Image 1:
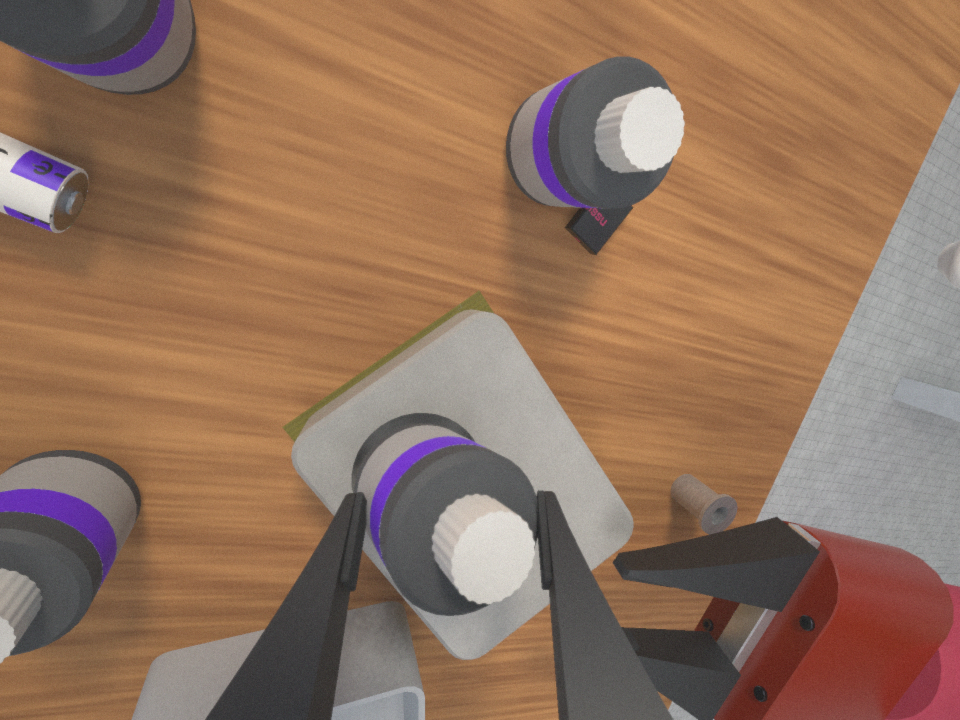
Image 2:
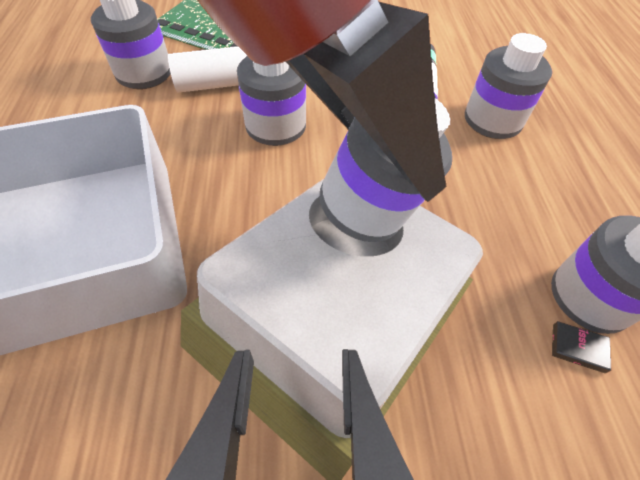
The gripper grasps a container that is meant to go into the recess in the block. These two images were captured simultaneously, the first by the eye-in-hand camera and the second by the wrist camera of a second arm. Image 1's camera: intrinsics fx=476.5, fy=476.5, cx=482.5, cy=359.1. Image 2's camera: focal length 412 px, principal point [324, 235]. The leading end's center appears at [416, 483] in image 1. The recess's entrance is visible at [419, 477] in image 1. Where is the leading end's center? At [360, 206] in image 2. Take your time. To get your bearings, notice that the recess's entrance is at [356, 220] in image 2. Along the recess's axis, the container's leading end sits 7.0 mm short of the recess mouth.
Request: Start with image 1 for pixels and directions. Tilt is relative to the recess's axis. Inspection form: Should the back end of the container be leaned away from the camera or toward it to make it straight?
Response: The back end should be leaned 3° away from the camera.

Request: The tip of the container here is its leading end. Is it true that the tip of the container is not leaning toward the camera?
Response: Yes

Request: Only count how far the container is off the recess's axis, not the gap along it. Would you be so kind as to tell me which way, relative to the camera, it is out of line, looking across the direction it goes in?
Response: Toward the camera

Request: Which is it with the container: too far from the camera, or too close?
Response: Too close to the camera, 0.9 mm.
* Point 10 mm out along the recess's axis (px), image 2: [361, 203]
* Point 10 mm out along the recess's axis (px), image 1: [422, 489]
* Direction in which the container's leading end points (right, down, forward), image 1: [-0.42, -0.04, 0.91]
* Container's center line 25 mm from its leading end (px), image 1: [444, 509]
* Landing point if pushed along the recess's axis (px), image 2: [356, 217]
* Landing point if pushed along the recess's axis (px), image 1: [414, 475]
